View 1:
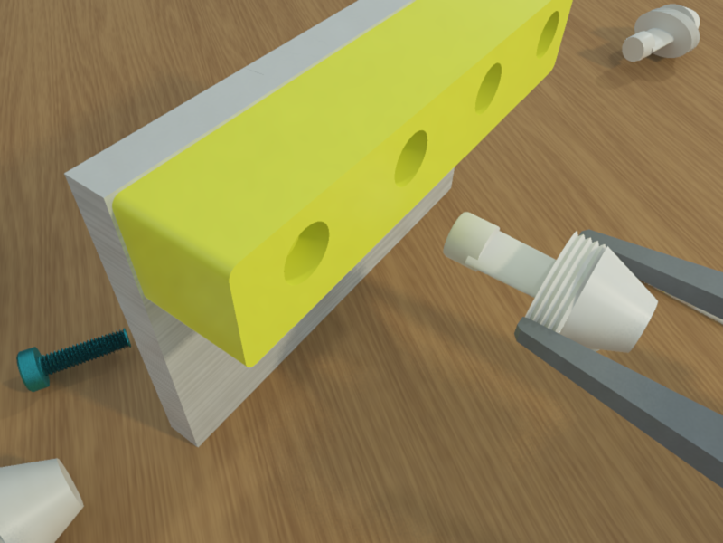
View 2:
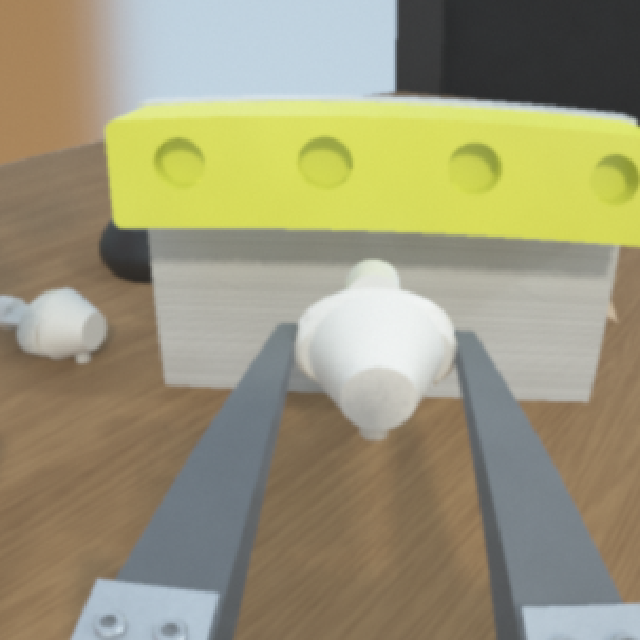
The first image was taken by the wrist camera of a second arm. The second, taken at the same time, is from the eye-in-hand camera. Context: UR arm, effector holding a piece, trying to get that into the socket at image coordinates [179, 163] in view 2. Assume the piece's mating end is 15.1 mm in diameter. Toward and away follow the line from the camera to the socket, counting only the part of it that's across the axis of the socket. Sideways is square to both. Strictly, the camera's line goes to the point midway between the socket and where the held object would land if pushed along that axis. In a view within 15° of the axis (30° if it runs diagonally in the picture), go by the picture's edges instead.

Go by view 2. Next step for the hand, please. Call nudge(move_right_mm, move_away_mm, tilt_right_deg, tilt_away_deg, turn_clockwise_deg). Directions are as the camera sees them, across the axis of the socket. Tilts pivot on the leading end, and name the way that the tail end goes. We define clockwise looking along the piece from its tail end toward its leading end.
nudge(-65.8, -4.1, -3, -1, 0)

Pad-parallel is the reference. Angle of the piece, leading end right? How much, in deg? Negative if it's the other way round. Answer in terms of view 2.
-2

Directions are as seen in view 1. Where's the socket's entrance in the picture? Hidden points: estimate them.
[307, 253]

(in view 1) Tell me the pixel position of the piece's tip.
[455, 233]

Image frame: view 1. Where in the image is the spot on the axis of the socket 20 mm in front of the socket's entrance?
[381, 295]

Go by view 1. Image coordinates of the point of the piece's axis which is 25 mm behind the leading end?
[529, 270]

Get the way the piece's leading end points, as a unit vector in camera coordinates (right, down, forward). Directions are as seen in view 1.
[-0.83, -0.46, 0.33]

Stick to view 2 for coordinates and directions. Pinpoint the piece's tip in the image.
[372, 282]

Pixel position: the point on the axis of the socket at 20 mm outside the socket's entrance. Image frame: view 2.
[158, 179]

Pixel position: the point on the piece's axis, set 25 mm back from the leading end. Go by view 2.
[374, 323]

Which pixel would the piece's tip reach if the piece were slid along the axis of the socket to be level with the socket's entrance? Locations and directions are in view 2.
[372, 270]

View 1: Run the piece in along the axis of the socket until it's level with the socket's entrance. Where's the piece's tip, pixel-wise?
[427, 219]

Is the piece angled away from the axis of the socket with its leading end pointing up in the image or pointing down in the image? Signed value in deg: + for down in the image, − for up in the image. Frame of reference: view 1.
0
